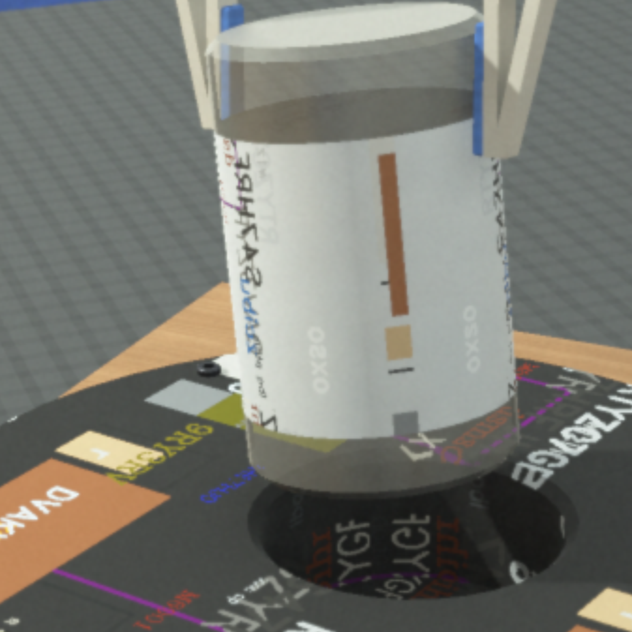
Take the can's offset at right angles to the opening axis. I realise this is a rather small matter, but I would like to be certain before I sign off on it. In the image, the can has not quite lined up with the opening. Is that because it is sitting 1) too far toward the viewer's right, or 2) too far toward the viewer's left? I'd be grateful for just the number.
2

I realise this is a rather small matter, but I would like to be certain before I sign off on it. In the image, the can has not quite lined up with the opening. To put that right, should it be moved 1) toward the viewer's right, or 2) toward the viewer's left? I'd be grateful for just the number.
1

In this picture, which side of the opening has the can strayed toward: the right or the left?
It has strayed toward the left.

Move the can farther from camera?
No

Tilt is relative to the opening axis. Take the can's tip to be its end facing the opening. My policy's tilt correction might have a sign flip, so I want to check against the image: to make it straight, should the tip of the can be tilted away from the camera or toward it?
The tip should be tilted away from the camera.

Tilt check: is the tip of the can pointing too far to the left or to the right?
right

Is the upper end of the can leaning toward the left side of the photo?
Yes
